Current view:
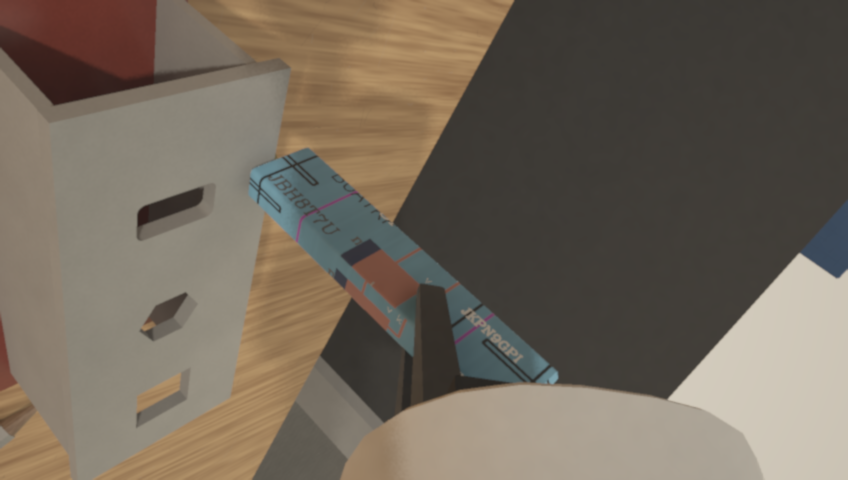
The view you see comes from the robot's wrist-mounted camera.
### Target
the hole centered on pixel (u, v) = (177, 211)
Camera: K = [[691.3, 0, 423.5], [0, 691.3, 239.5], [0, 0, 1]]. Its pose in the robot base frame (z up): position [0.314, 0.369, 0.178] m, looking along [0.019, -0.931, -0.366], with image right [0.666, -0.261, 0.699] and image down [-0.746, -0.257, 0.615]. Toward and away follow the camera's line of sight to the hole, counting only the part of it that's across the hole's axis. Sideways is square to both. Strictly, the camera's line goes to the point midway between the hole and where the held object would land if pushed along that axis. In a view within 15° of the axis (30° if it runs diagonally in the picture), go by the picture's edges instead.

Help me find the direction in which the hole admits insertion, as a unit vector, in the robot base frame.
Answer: [0.00, 0.00, -1.00]
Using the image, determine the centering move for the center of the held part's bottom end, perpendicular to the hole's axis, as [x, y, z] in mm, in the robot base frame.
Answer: [-21.3, 17.6, 0.0]
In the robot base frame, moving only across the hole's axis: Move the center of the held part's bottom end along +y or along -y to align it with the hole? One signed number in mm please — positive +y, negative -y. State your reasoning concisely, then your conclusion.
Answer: Move toward the bottom of the picture ≈ 23.5 mm, along [-0.99, 0.13, 0.00]
Move to the far side ≈ -14.6 mm, along [-0.13, -0.99, 0.00]
y: 23.5 × 0.13 + -14.6 × -0.99 = 17.5 mm
Answer: 17.5
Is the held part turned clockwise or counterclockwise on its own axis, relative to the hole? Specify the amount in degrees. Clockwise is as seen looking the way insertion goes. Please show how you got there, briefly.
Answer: Across its tip, its midline runs from x=250, y=179 to x=302, y=158
Matched to the hole, that would run from x=250, y=178 to x=302, y=160
So it's rolled about 3° counterclockwise
Answer: counterclockwise, 3°
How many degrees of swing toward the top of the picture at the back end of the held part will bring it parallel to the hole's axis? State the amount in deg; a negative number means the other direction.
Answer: 0
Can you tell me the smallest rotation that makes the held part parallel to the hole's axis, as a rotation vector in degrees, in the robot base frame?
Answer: [-1, 0, 0]
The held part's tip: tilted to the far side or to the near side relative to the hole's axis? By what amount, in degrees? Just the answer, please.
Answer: near side, 1°
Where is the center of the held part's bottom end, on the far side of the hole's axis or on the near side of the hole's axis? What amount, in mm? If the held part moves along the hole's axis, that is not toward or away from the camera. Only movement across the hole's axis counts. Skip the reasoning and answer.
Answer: far side, 14.6 mm
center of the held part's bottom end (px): x=277, y=169
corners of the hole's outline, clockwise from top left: x=137, y=207, x=216, y=180, x=212, y=214, x=136, y=243
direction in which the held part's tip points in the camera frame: [-0.70, -0.62, 0.36]
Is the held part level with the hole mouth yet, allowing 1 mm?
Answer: yes
